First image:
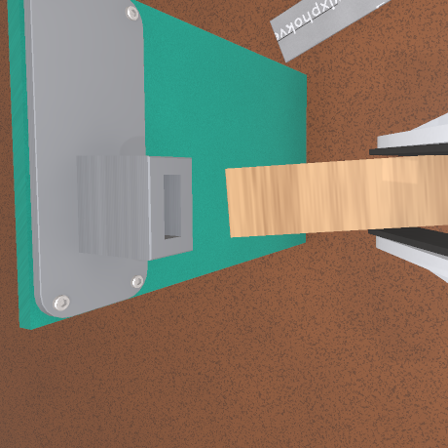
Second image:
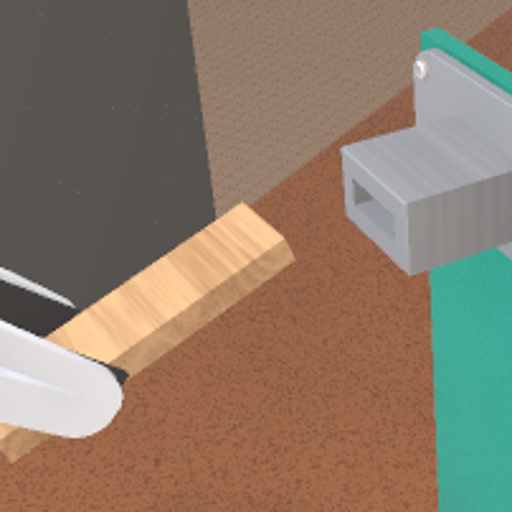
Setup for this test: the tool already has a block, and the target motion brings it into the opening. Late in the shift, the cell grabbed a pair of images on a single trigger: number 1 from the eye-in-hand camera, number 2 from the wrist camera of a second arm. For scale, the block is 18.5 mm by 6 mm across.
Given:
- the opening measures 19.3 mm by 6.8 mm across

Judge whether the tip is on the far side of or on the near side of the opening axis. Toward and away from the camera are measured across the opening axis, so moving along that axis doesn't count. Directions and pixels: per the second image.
Near side
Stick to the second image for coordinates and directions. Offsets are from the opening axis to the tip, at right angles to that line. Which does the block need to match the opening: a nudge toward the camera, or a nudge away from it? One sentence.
It needs a nudge away from the camera.
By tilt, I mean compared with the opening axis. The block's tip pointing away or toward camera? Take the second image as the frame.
toward
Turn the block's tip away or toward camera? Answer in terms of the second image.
away
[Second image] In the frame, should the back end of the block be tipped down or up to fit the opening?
up
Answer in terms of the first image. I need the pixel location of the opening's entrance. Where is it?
[172, 206]
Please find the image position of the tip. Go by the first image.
[231, 202]
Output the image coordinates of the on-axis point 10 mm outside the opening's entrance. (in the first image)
[199, 207]
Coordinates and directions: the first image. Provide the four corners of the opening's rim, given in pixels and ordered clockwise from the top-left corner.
[163, 174], [180, 174], [181, 236], [164, 239]
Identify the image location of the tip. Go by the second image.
[269, 230]
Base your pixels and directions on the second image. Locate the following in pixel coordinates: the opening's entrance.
[373, 210]
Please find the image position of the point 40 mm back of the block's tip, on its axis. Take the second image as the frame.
[99, 348]
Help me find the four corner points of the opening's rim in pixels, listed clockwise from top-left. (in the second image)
[352, 178], [393, 215], [395, 243], [354, 205]
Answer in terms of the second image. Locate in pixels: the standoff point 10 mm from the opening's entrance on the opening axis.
[331, 223]
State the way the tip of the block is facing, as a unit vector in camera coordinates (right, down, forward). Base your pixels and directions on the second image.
[0.76, -0.56, 0.33]
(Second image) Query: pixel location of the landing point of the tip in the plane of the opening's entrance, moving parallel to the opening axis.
[377, 197]
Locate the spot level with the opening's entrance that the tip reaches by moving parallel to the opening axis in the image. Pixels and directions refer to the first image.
[161, 199]
